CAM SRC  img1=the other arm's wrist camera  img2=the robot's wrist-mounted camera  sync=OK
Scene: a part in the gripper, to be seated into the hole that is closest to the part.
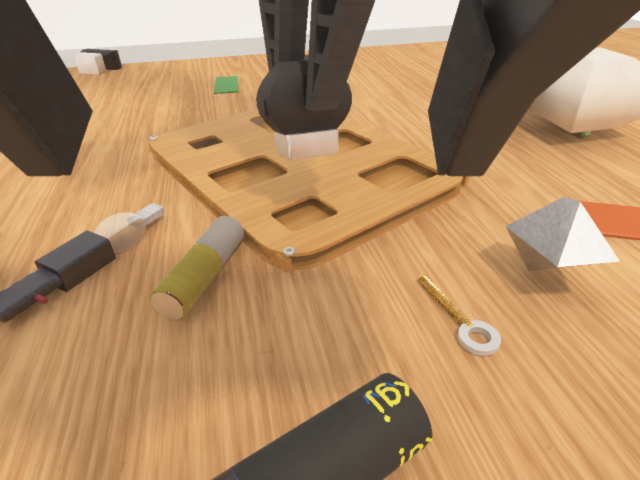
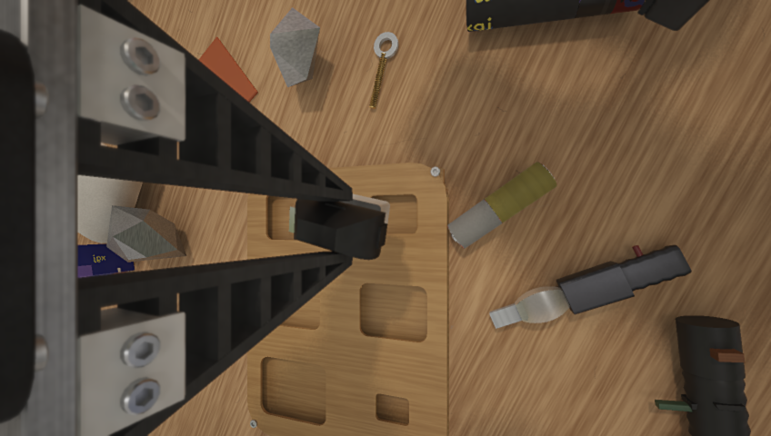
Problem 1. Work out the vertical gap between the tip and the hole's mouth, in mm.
27.2 mm

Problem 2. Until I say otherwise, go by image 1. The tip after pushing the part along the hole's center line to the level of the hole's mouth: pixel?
[309, 208]

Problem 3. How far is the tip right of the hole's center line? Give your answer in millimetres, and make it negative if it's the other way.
2.3

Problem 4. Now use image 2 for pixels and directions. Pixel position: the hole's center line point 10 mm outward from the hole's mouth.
[385, 213]

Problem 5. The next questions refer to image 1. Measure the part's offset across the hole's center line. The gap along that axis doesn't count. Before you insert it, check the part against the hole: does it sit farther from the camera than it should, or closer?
Farther

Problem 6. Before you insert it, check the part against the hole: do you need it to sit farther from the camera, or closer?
Closer

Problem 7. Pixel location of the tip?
[307, 154]

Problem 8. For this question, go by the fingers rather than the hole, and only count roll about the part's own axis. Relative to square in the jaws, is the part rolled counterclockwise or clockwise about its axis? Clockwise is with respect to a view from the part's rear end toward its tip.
clockwise

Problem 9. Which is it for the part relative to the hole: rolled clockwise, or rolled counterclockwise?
clockwise

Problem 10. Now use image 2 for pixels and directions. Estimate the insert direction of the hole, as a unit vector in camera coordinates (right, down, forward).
[0.33, 0.00, 0.94]

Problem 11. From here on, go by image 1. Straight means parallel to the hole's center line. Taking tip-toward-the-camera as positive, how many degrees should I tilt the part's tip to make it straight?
-14 degrees

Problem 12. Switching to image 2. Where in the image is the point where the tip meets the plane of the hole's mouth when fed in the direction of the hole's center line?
[385, 217]

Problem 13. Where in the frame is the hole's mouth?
[392, 214]

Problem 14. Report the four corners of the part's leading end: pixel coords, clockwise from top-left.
[346, 192], [390, 202], [385, 238], [343, 227]

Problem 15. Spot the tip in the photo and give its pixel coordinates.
[365, 215]

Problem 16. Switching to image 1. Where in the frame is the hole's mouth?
[304, 212]

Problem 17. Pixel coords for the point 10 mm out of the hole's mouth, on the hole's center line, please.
[303, 193]

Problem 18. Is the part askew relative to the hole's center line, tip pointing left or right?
right

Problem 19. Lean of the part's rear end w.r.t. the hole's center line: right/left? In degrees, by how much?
left, 2°

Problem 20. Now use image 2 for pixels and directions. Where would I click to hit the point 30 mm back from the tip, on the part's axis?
[327, 230]

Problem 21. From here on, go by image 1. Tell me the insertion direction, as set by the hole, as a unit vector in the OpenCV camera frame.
[0.01, 0.81, 0.59]

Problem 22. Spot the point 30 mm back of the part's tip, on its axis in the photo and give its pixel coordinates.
[302, 79]

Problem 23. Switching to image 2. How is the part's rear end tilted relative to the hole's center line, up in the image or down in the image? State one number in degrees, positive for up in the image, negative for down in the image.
-13

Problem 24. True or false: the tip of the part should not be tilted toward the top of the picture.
True
